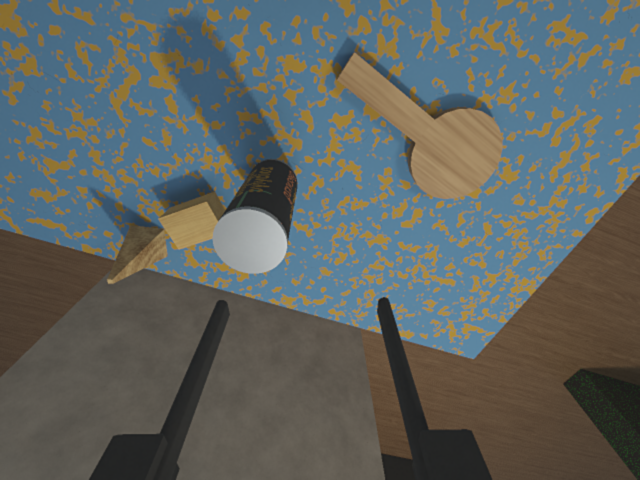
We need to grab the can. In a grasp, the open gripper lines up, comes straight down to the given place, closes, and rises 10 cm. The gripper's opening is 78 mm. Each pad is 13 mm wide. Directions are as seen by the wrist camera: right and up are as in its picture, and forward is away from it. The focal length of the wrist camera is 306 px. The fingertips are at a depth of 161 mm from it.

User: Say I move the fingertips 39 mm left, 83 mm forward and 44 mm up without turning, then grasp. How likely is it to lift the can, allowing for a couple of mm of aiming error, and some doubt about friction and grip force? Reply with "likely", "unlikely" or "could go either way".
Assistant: likely

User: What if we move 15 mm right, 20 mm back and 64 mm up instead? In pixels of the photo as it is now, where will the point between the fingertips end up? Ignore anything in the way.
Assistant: (334, 177)

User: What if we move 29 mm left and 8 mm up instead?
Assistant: (248, 292)

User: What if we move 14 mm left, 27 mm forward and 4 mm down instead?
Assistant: (282, 303)

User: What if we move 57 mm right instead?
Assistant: (412, 307)
